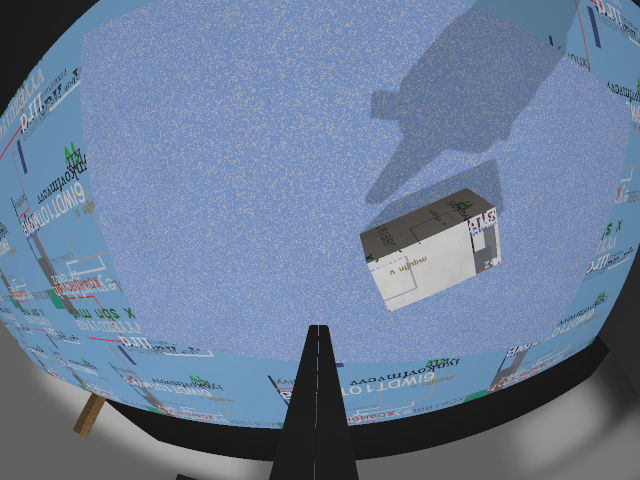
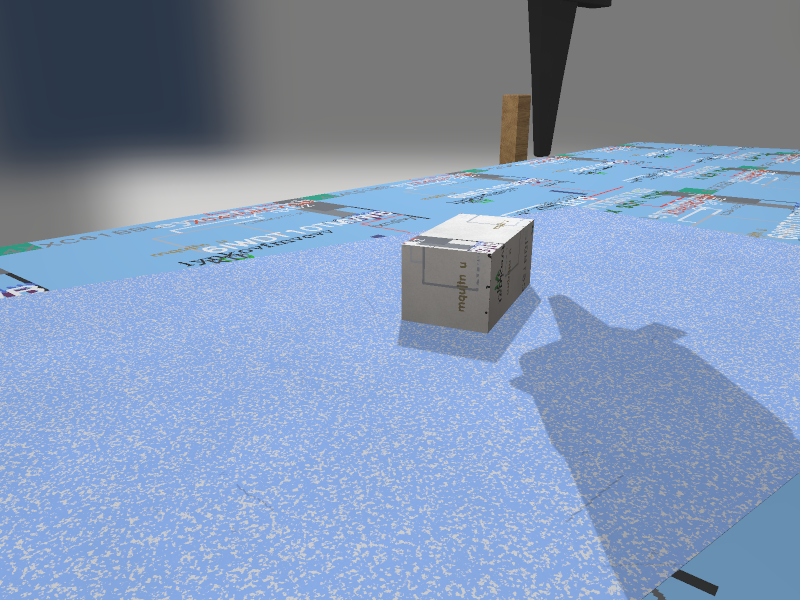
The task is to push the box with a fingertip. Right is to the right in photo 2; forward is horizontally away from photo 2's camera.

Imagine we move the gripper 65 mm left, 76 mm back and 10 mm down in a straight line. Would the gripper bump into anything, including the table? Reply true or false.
false
